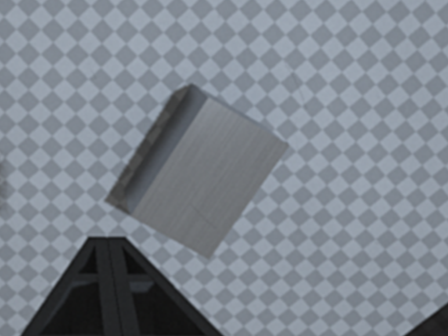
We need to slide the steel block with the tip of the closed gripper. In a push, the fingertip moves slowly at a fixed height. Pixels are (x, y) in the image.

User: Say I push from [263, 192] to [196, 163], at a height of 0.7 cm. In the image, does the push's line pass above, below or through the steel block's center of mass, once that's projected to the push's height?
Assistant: Through it

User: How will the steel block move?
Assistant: It slides along with almost no turn.
